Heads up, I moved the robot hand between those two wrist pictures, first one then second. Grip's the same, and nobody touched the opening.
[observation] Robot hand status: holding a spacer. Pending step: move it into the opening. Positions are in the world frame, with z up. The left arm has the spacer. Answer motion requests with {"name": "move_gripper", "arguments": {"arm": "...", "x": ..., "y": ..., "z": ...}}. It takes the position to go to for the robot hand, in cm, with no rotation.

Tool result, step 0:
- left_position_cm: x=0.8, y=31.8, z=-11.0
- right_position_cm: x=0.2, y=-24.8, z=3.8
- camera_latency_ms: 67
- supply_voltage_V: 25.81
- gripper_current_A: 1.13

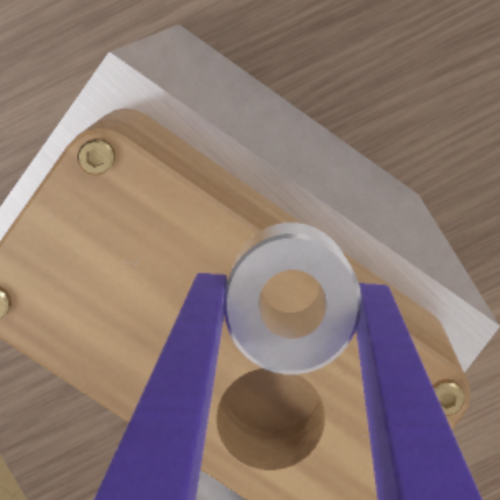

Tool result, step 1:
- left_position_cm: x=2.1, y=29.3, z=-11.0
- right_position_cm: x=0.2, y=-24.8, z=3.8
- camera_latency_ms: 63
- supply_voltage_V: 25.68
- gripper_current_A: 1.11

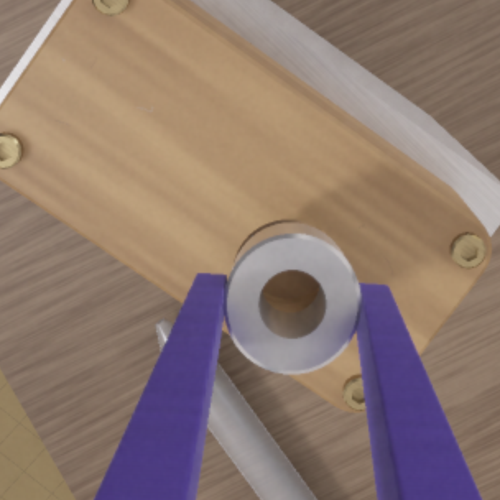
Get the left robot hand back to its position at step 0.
{"name": "move_gripper", "arguments": {"arm": "left", "x": 0.8, "y": 31.8, "z": -11.0}}
